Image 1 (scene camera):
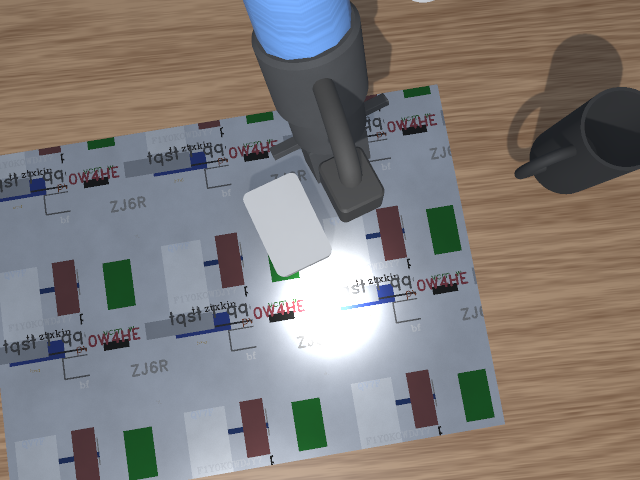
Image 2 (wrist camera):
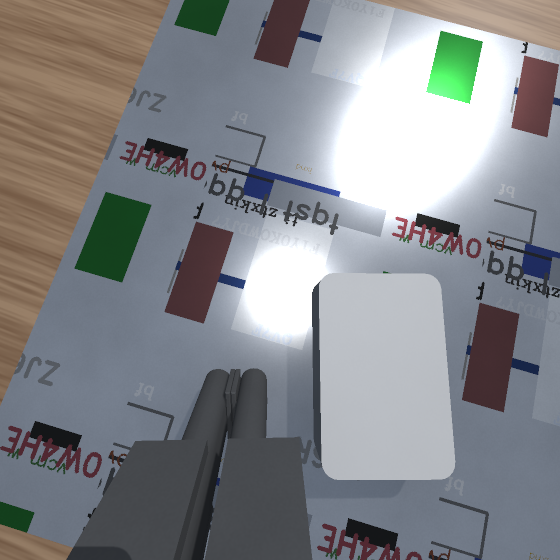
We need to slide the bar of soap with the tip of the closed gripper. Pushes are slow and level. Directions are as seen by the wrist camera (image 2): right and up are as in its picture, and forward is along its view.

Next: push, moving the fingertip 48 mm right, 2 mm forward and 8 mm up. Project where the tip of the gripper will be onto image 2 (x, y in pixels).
(340, 372)

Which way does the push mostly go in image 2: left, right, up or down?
right

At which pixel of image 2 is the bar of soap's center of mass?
(374, 367)

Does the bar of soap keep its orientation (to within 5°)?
Yes
